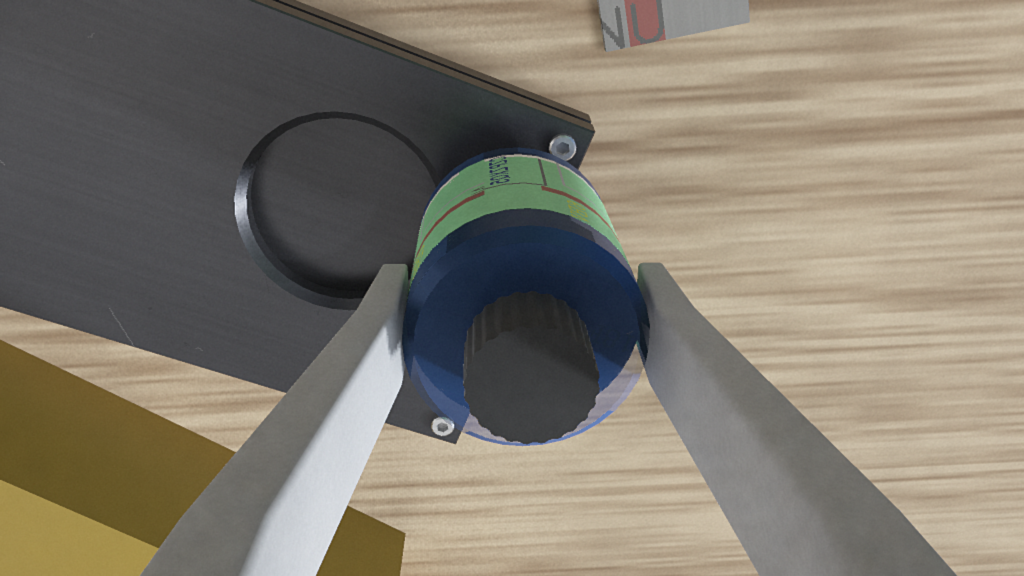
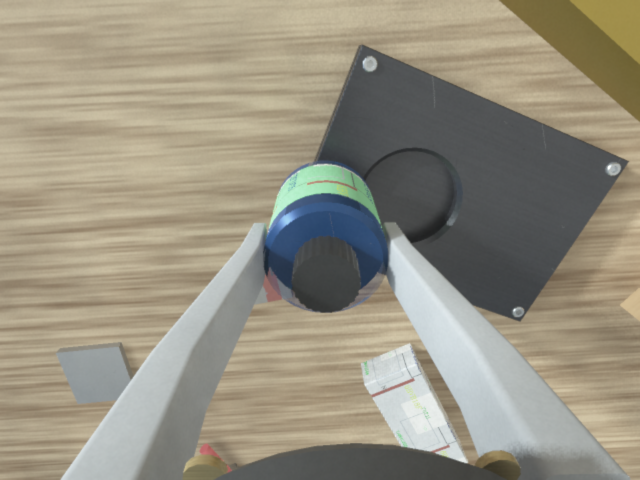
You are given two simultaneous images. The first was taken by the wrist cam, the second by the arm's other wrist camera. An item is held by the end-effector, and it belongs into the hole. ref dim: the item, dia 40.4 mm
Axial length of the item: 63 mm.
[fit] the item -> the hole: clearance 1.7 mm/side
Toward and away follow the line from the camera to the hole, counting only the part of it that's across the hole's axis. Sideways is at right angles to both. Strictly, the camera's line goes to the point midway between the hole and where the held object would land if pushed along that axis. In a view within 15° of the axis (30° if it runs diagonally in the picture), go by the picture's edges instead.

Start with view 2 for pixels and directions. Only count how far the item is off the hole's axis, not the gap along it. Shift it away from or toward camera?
Away
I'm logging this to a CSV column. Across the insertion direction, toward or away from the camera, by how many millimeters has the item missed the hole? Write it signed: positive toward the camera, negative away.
15.9
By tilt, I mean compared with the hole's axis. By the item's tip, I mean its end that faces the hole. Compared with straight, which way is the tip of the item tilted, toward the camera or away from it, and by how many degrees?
Toward the camera, 2°
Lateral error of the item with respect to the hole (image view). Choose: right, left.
Left
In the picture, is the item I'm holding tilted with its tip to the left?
No
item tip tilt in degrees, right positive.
2
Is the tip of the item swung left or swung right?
It's swung right.
